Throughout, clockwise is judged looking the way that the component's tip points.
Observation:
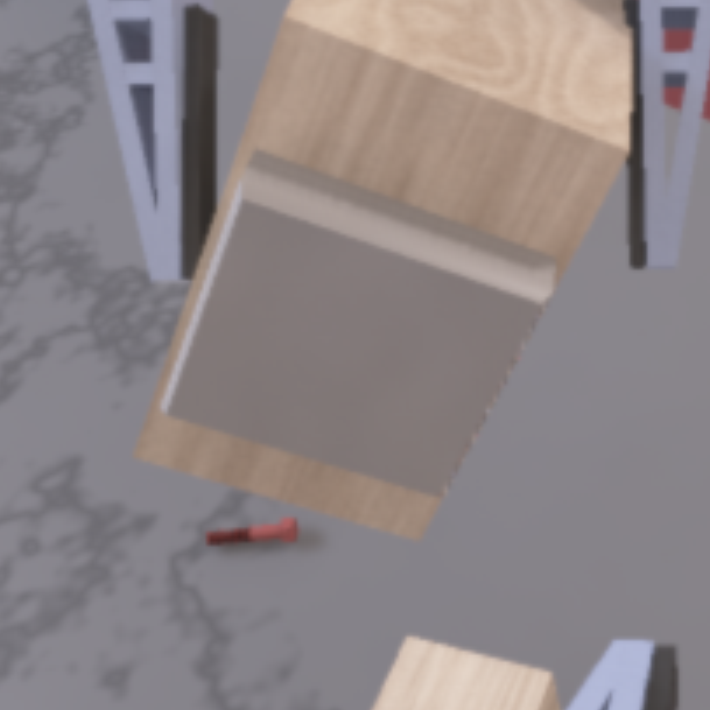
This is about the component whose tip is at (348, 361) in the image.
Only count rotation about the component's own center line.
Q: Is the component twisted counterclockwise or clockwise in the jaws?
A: counterclockwise
